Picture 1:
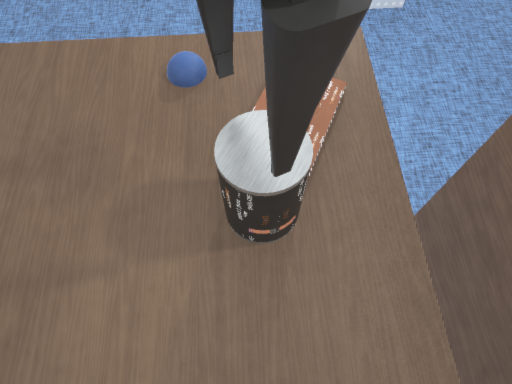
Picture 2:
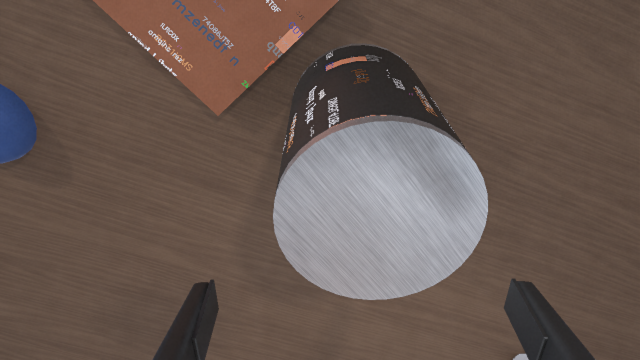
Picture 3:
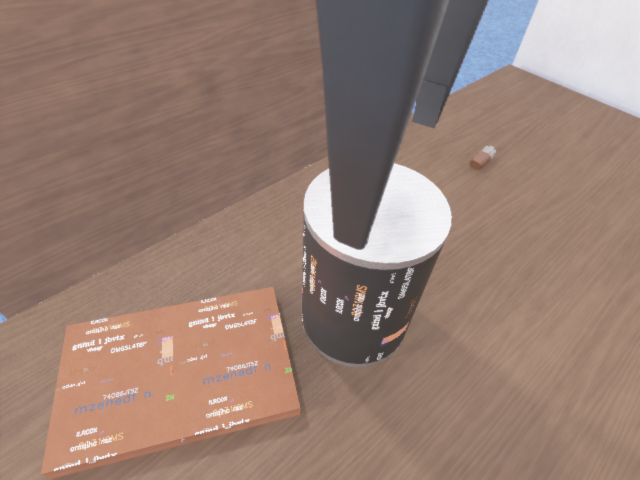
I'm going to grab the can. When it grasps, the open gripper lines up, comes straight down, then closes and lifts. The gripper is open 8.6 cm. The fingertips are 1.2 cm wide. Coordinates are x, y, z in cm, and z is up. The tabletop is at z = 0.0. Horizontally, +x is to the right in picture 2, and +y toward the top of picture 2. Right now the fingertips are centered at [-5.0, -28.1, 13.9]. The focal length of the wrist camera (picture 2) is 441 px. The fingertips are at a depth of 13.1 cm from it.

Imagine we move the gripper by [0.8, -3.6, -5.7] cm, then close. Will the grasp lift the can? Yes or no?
No

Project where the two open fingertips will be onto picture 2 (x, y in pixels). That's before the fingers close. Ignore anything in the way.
[269, 263] and [461, 262]

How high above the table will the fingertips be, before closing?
8.2 cm

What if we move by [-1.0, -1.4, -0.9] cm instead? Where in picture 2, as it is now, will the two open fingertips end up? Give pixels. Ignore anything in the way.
[197, 305] and [457, 305]

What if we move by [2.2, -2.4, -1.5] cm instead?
[296, 313] and [540, 312]

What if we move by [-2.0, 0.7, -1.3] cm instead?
[158, 246] and [432, 245]

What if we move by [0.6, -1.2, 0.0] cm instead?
[241, 322] and [519, 321]

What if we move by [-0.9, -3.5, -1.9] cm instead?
[213, 327] and [444, 327]
